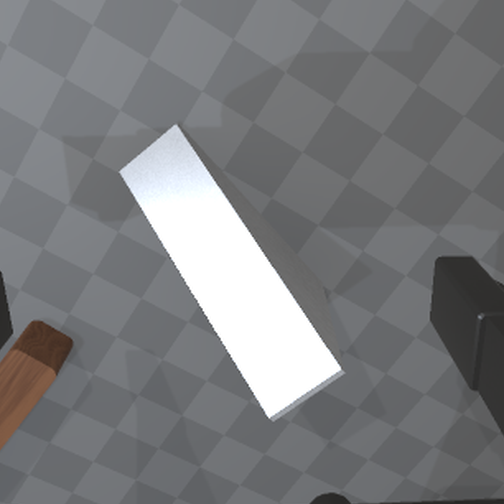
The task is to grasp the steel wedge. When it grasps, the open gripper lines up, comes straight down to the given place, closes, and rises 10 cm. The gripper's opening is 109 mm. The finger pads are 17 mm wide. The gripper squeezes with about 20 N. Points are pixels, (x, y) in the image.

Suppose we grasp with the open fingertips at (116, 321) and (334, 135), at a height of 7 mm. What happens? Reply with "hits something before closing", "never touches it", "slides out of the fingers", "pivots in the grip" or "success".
success
